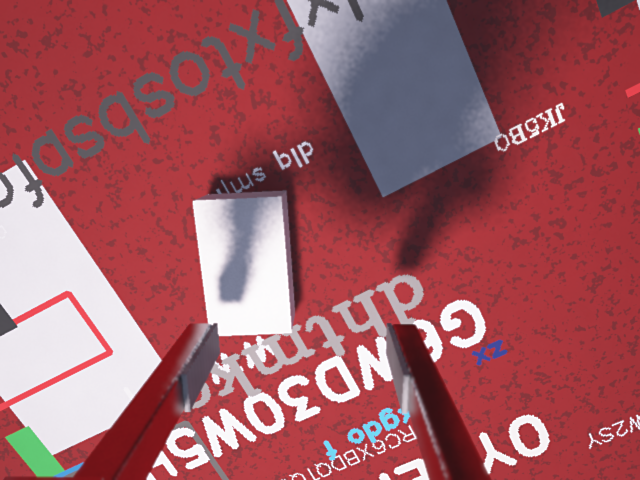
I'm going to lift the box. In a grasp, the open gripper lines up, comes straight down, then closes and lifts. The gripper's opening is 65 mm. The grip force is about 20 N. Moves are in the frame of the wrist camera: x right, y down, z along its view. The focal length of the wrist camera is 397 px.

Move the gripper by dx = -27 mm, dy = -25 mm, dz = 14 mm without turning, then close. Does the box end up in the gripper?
No
